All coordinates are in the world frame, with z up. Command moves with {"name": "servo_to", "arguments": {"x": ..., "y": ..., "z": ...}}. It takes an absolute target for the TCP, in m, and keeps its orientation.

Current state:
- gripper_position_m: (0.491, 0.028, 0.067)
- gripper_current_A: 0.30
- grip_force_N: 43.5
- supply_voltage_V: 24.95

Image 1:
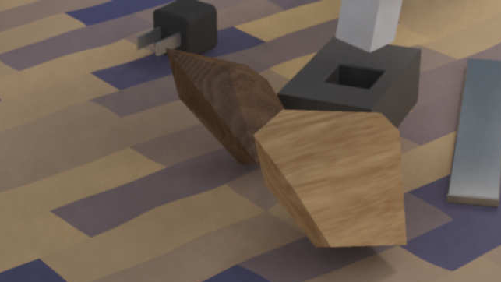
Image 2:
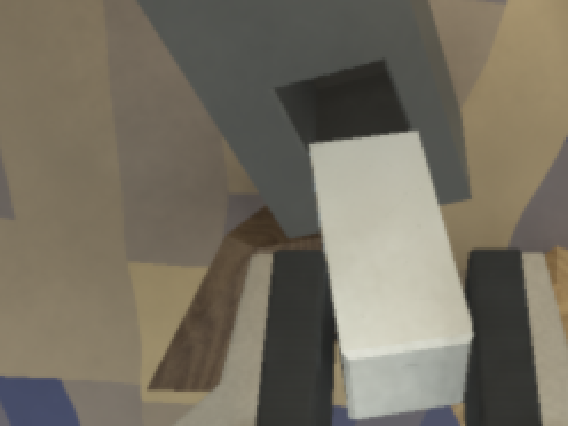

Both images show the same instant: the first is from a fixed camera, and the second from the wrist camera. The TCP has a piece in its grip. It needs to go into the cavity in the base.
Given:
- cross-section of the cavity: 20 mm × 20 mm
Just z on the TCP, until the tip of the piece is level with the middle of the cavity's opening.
{"name": "servo_to", "arguments": {"x": 0.491, "y": 0.028, "z": 0.051}}
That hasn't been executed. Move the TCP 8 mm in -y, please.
{"name": "servo_to", "arguments": {"x": 0.491, "y": 0.020, "z": 0.067}}
